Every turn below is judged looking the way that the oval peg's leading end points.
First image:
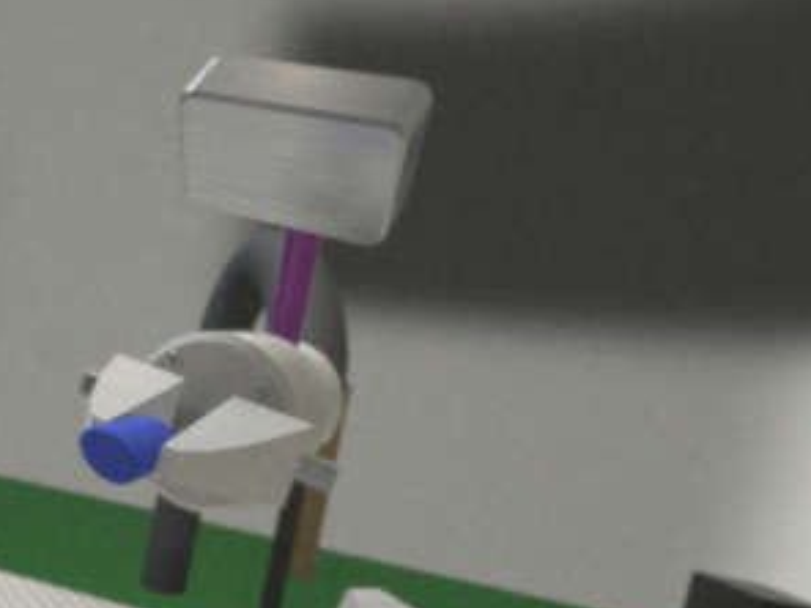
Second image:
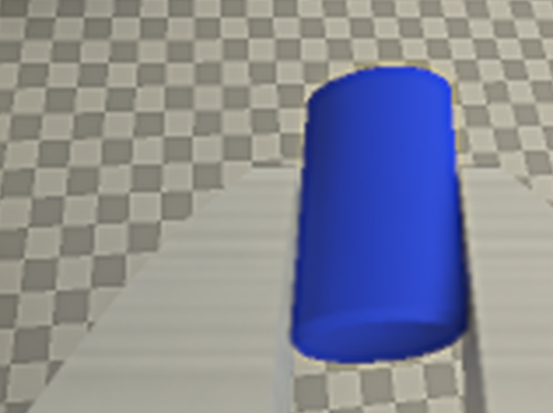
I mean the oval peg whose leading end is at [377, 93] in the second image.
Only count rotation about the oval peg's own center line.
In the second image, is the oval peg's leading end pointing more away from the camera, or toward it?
away
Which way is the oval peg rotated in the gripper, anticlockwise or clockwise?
anticlockwise
